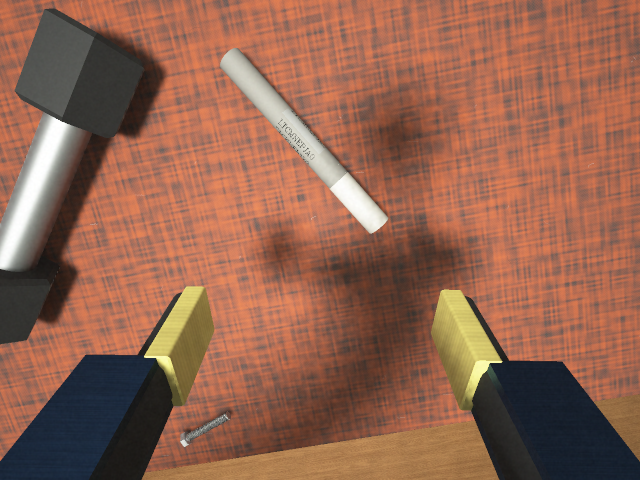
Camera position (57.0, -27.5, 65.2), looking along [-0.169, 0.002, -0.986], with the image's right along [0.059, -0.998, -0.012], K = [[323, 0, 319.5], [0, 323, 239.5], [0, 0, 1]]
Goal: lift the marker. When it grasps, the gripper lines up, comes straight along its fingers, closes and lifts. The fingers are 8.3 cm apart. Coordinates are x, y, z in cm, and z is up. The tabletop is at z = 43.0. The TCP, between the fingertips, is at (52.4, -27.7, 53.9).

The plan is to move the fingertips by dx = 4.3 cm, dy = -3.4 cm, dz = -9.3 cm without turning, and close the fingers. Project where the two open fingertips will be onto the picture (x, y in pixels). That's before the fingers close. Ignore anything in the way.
(315, 192) and (446, 193)

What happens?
It slips out of the fingers as they lift.

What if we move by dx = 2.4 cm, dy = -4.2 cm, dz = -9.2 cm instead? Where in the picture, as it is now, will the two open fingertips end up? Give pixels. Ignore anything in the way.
(326, 222) and (456, 224)

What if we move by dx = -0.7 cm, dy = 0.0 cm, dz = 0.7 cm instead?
(203, 336) and (439, 340)

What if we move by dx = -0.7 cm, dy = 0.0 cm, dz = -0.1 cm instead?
(212, 324) and (431, 327)

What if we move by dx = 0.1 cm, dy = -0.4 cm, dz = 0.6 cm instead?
(216, 313) and (452, 316)

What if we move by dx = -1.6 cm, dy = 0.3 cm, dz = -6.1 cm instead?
(243, 295) and (389, 296)

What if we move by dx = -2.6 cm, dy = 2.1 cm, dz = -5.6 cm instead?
(207, 313) and (357, 315)

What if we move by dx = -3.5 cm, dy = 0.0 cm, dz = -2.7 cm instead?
(230, 357) and (406, 359)

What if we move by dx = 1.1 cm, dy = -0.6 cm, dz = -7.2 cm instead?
(264, 244) and (406, 246)
